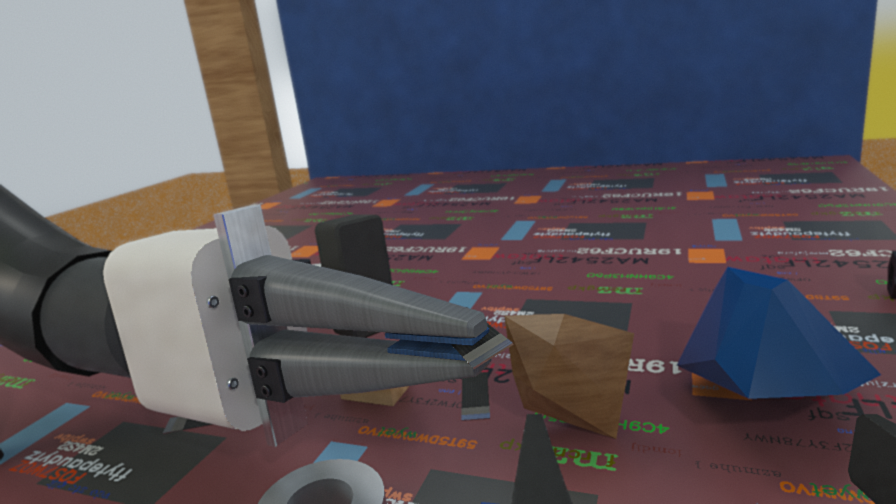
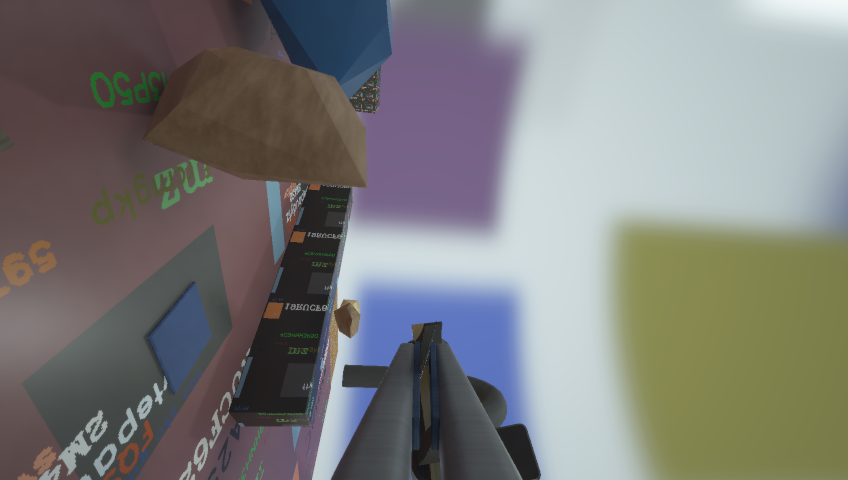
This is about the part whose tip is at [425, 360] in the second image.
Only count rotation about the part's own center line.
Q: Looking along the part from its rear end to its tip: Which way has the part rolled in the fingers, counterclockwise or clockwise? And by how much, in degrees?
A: 18.6° clockwise

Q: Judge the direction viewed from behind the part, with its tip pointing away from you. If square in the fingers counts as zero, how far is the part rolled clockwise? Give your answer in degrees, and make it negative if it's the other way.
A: 18.6

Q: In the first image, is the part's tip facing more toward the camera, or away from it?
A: toward

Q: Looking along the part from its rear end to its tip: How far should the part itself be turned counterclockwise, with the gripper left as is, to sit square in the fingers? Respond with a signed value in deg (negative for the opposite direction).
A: 18.6
